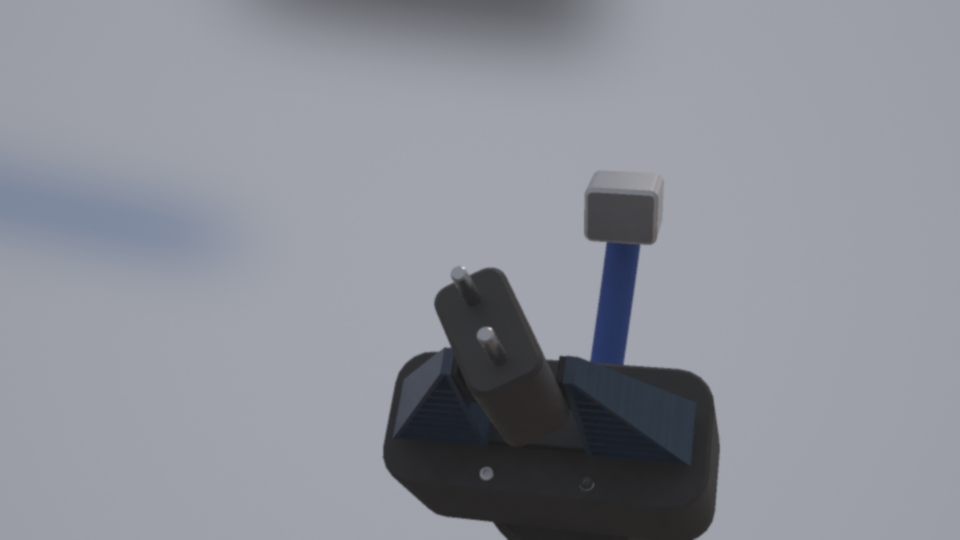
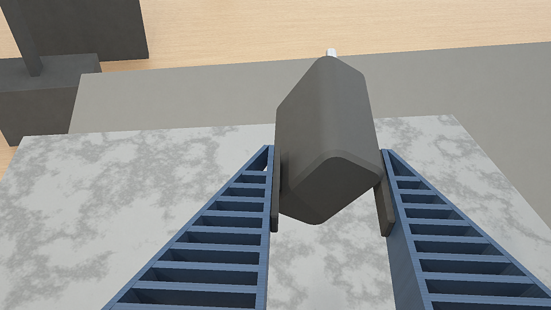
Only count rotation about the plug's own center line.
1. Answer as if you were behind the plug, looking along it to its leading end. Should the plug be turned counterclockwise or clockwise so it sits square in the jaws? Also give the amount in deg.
counterclockwise, 31°

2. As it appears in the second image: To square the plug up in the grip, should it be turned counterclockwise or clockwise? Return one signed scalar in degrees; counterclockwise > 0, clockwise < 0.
+31

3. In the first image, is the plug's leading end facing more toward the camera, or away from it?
toward

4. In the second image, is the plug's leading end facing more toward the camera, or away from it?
away
